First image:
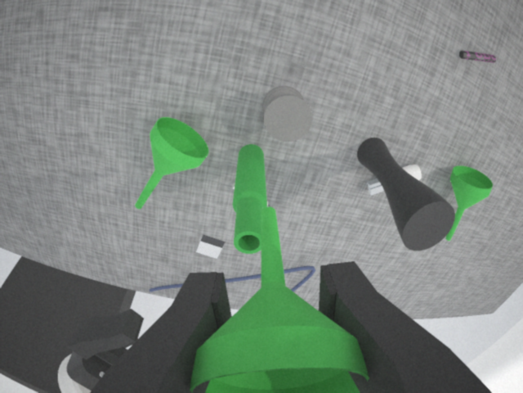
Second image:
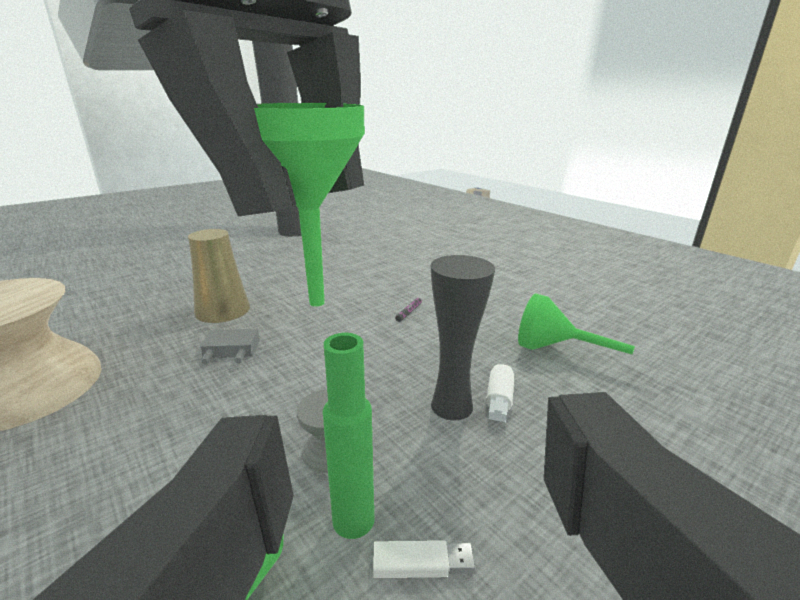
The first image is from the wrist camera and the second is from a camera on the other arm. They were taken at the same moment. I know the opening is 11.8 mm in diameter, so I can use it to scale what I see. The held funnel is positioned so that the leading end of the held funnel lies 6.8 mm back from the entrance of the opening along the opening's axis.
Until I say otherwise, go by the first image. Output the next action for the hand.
Shift the held funnel 9.9 mm left and 25.0 mm farther from the camera. Then slide it straight in.
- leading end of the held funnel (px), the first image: (268,212)
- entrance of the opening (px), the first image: (249,243)
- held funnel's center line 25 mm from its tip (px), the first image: (271,250)
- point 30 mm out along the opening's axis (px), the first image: (248,287)
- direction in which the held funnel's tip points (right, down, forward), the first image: [-0.02, -0.56, 0.83]
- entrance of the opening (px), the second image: (343,342)
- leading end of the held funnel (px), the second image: (317,303)
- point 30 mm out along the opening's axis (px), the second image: (339,276)
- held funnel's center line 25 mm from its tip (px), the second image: (312,251)
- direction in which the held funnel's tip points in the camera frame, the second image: [-0.01, 0.90, 0.44]
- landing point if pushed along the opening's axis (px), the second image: (318,316)
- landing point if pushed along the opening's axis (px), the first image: (267,204)
